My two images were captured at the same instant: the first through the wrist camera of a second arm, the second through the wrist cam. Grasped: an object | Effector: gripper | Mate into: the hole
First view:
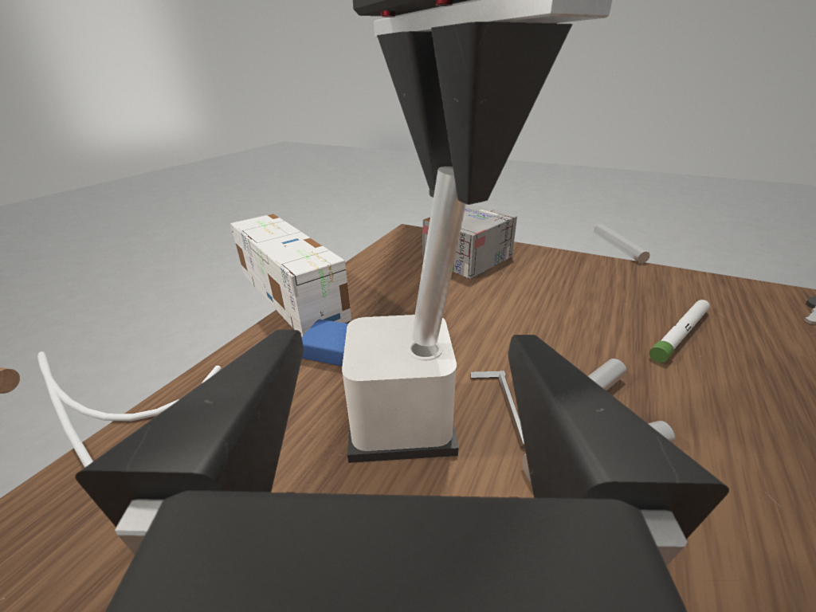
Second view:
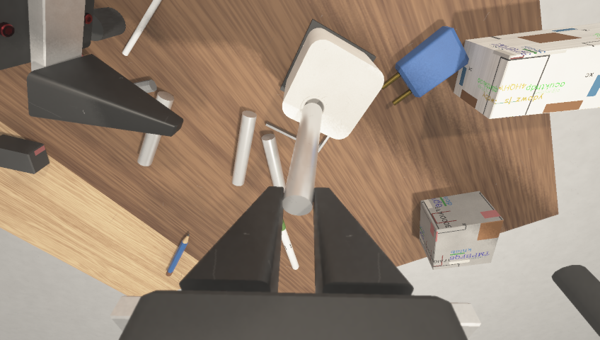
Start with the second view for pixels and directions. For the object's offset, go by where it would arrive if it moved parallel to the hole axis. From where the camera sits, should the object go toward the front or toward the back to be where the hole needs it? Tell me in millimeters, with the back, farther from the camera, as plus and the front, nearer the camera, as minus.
+1.1 mm
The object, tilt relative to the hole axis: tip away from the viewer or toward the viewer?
toward
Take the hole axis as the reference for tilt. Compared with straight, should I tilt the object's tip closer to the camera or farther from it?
Farther from the camera.
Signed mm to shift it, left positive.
-1.3 mm
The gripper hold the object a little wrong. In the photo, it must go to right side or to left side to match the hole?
Right side
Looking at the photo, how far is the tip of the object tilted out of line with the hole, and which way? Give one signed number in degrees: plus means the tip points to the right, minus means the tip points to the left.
6°
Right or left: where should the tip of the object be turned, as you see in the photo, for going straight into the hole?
left
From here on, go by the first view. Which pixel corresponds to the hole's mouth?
(425, 347)
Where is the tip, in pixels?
(424, 337)
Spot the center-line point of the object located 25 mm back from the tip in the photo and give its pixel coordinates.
(432, 295)
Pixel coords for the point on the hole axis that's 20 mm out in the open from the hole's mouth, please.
(425, 315)
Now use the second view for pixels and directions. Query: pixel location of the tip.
(312, 111)
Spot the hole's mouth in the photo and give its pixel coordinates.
(313, 108)
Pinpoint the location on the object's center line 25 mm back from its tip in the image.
(308, 132)
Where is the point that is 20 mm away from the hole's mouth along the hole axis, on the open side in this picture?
(314, 121)
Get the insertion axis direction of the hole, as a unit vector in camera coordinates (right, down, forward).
[0.01, -0.59, 0.81]
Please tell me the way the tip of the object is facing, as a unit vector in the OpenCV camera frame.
[0.11, -0.66, 0.74]
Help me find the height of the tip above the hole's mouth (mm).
7.8
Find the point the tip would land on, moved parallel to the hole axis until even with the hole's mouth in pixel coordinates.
(311, 107)
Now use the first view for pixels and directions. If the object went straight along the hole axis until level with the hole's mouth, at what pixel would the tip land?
(424, 350)
